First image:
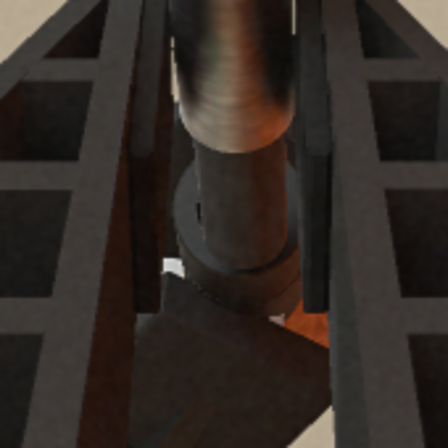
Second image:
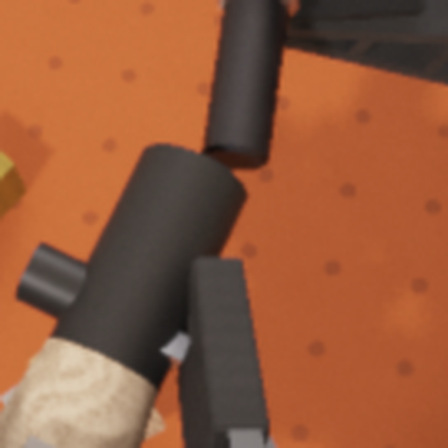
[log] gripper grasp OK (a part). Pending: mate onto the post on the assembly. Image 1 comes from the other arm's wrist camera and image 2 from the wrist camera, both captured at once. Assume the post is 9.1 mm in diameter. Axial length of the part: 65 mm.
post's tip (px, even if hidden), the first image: x=245, y=233
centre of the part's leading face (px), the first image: x=240, y=207
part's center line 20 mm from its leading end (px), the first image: x=244, y=254
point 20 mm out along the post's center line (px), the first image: x=251, y=328
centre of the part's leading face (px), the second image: x=195, y=173
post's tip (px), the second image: x=234, y=161
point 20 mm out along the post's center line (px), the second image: x=212, y=309
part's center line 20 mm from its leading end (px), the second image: x=130, y=308
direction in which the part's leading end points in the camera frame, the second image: [0.44, -0.87, 0.23]
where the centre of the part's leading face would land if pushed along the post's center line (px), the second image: x=198, y=152
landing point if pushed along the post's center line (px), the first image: x=239, y=192

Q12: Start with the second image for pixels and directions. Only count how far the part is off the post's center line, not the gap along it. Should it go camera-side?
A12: No.

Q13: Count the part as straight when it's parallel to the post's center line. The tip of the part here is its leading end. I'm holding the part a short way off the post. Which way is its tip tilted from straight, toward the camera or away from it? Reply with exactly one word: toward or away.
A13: away

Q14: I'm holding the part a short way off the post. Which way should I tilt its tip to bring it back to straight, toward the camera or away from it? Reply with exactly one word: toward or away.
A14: toward

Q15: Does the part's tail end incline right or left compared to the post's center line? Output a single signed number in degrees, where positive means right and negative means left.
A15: -15.8

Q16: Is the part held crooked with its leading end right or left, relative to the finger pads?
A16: right
